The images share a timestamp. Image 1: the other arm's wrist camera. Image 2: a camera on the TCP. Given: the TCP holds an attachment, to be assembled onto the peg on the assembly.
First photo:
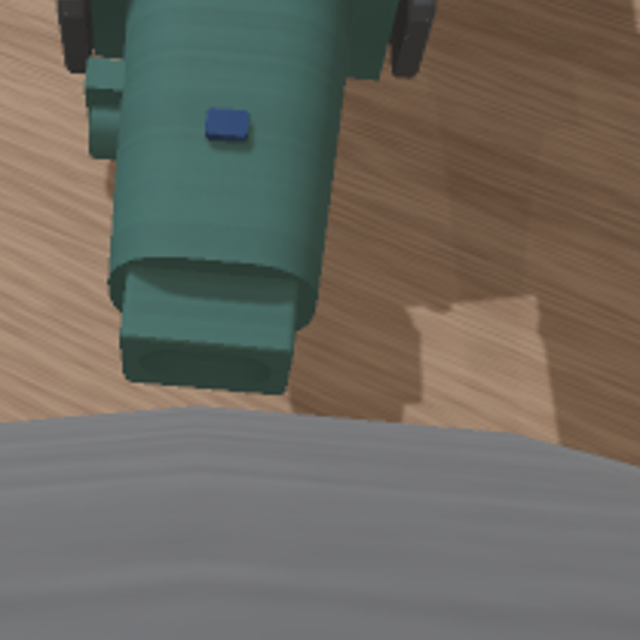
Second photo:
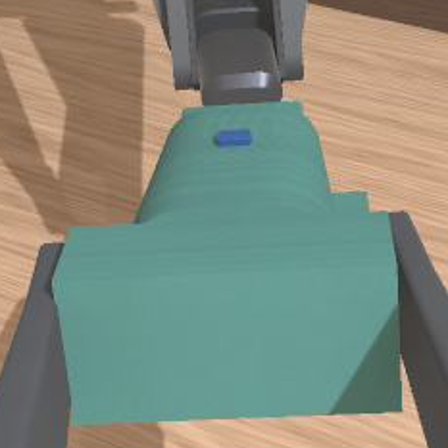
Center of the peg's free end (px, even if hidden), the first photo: [198, 520]
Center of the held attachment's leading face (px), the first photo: [205, 368]
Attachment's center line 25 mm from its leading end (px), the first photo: [223, 186]
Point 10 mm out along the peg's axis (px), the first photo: [198, 440]
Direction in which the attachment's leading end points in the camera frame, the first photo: [-0.09, 0.93, -0.34]
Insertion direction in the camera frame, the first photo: [0.00, 0.89, -0.46]
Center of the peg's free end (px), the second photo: [242, 99]
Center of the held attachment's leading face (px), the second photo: [245, 141]
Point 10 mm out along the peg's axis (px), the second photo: [246, 125]
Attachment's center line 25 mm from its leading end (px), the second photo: [240, 204]
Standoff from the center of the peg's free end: 19 mm
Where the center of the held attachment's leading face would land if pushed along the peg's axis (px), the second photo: [237, 90]
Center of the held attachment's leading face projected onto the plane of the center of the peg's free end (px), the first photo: [205, 513]

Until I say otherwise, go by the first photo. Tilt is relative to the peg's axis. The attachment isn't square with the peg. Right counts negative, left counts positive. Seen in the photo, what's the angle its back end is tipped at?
-5.4°

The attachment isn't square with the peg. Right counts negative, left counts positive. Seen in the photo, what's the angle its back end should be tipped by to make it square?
5.4°

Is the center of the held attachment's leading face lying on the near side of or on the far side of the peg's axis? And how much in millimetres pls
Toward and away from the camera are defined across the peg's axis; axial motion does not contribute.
2 mm to the near side

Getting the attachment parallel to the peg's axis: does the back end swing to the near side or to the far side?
Far side

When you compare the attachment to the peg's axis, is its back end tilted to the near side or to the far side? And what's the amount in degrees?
7.4° to the near side

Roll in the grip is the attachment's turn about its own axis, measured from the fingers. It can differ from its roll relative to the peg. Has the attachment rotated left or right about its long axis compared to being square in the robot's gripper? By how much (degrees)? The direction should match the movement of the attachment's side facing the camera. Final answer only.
0.1° left

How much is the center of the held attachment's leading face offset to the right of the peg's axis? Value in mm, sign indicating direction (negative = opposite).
1

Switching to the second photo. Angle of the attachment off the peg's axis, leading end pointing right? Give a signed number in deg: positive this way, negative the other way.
4.8
